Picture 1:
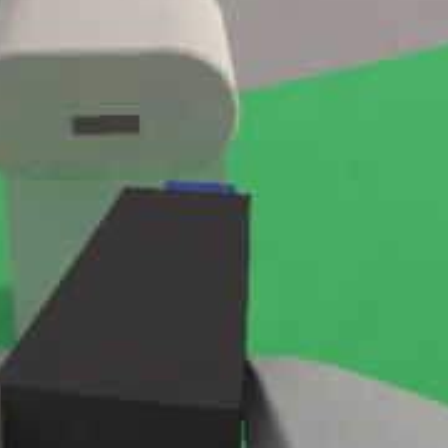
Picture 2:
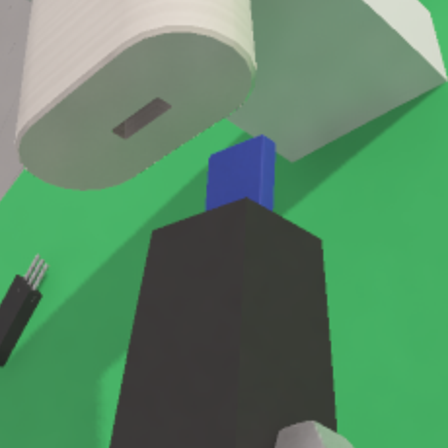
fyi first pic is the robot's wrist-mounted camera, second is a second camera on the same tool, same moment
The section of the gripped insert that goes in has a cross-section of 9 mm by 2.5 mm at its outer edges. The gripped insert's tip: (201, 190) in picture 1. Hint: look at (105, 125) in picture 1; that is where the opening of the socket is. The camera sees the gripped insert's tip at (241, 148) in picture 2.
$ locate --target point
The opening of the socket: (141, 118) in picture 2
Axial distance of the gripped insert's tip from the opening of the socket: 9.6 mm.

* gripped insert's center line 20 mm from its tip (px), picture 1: (176, 276)
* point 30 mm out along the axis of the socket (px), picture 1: (96, 231)
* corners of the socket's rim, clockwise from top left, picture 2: (110, 131), (157, 96), (173, 106), (125, 139)
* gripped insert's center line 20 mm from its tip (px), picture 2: (233, 298)
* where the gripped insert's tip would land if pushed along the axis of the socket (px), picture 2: (237, 92)
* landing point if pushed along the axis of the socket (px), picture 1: (198, 158)
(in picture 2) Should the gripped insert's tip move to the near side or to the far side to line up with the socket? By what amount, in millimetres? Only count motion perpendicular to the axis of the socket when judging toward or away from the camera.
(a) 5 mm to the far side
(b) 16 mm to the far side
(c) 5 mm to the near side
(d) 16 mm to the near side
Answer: a
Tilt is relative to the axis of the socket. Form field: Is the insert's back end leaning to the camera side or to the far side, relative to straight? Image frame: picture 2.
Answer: The back end leans 9.5° to the far side.
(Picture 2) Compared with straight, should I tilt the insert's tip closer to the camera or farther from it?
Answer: Farther from the camera.
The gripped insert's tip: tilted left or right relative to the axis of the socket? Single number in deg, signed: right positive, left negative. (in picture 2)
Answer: +5.4
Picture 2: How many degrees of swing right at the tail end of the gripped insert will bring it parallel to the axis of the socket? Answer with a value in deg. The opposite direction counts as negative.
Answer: +5.4
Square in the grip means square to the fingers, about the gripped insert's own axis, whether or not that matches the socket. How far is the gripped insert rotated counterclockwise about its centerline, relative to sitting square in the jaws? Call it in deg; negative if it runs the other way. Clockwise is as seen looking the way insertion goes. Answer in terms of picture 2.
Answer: +2.8
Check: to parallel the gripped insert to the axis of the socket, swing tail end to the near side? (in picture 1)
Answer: yes
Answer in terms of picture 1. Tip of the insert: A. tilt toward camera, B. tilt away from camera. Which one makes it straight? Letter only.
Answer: B
